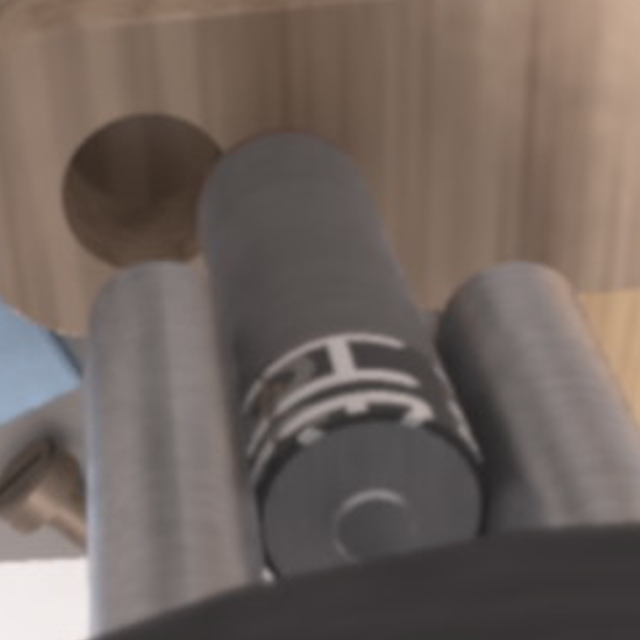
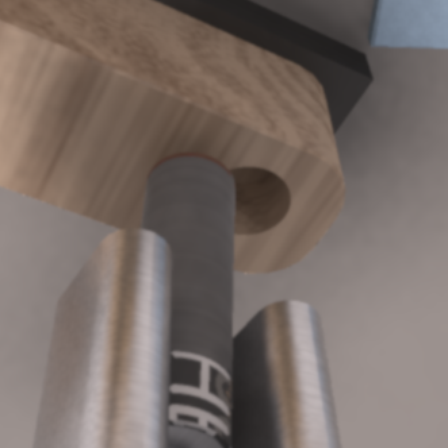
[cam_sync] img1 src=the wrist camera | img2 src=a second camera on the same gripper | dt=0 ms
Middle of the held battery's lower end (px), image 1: x=281, y=209
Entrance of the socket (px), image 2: x=247, y=201
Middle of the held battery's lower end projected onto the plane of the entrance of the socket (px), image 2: x=190, y=174
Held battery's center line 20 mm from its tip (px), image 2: x=184, y=275
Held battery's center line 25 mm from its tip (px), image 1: x=318, y=337

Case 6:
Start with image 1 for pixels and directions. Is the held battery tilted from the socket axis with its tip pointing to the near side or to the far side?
Far side

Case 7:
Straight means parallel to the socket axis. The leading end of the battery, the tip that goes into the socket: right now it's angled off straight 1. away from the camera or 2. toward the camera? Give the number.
1

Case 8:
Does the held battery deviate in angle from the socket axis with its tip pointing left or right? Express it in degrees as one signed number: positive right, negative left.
-1
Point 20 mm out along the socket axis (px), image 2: x=253, y=284
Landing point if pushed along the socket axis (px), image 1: x=278, y=194
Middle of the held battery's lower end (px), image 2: x=190, y=185
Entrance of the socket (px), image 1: x=147, y=195

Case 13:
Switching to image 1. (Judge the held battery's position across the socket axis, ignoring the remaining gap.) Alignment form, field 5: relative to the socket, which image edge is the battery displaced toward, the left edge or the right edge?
Right edge

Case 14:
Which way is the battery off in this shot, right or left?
It's off to the right.

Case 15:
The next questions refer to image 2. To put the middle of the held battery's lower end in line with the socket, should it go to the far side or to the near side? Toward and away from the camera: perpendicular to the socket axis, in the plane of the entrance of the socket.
Far side

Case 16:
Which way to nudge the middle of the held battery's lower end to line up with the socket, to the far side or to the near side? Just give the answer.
Far side
